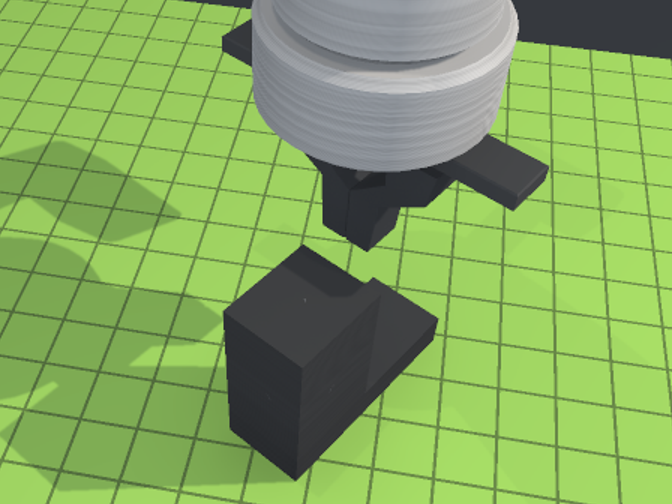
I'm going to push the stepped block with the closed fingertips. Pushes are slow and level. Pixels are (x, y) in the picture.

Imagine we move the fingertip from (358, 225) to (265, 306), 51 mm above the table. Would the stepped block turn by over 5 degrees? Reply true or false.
true
